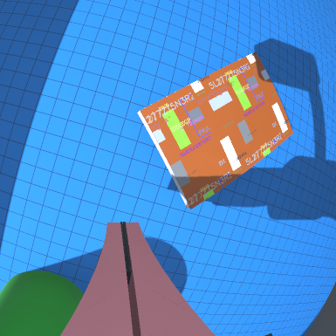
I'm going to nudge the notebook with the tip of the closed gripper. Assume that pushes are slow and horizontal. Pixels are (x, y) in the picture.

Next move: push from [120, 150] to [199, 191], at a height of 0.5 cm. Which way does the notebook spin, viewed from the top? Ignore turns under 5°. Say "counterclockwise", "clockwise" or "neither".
counterclockwise

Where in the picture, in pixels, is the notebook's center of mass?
[228, 122]

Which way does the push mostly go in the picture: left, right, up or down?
right
